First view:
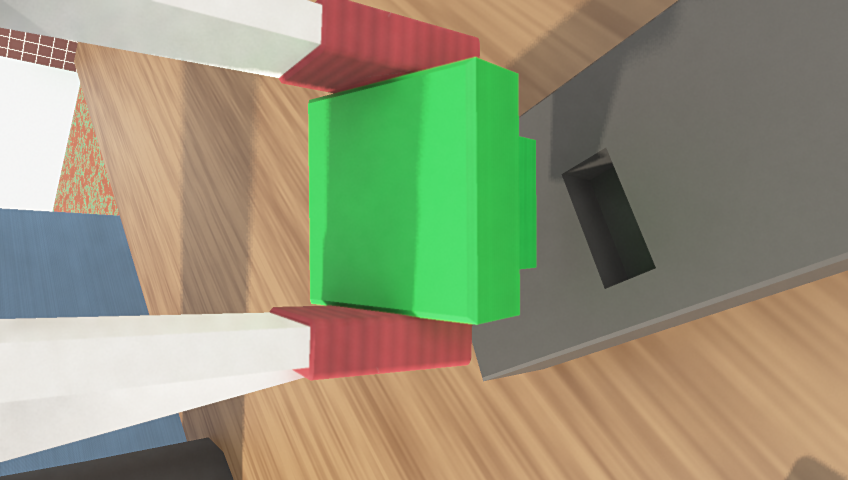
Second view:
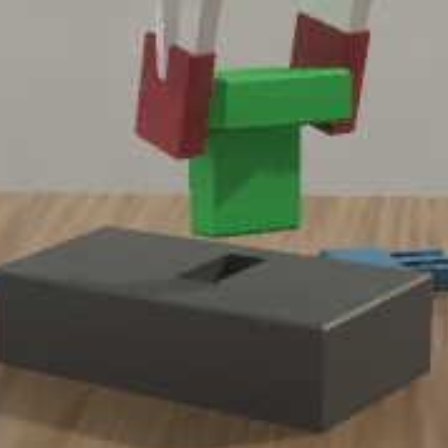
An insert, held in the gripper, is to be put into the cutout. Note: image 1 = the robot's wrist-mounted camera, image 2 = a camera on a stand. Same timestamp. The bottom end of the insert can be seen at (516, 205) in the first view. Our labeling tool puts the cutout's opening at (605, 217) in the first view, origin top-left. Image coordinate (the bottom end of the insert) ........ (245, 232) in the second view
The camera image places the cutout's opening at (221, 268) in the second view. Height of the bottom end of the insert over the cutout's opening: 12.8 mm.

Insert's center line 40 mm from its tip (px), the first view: (379, 196)
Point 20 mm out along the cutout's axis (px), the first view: (549, 210)
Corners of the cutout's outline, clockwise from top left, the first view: (561, 174), (606, 147), (656, 268), (604, 289)
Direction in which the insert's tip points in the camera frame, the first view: [0.66, -0.01, 0.75]
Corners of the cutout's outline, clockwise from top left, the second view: (173, 277), (228, 253), (268, 259), (213, 283)
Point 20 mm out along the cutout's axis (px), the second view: (221, 193)
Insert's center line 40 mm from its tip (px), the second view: (243, 73)
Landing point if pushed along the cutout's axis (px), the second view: (245, 280)
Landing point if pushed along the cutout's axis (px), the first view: (551, 209)

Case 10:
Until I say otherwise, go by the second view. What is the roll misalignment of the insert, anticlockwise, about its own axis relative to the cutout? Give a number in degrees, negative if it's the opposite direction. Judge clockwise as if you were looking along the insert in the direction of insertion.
-24.0

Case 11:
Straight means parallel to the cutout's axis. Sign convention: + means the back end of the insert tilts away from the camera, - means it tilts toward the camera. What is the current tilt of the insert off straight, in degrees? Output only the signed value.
+6.7

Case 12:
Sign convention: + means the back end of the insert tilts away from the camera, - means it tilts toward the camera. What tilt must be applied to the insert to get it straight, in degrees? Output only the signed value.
-6.7

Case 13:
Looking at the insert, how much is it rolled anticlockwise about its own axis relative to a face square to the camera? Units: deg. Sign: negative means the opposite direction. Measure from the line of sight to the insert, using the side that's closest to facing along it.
35.9

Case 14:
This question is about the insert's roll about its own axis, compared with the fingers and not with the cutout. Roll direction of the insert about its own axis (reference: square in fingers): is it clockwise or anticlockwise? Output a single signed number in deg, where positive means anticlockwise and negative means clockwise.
0.2

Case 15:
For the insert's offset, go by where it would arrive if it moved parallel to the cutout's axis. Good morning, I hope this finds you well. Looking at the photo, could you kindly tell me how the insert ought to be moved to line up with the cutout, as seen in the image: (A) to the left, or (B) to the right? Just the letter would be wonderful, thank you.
A

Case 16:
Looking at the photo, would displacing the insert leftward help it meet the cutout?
Yes

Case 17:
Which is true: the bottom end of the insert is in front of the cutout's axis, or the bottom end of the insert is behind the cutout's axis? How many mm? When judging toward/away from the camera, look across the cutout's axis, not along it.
In front, 12 mm

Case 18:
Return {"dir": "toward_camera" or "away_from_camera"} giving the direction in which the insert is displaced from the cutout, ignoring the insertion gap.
{"dir": "toward_camera"}

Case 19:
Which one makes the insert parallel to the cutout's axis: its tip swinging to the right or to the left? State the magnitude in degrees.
Left, 0.9 degrees

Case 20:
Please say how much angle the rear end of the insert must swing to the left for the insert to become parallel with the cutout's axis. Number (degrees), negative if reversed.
-0.9
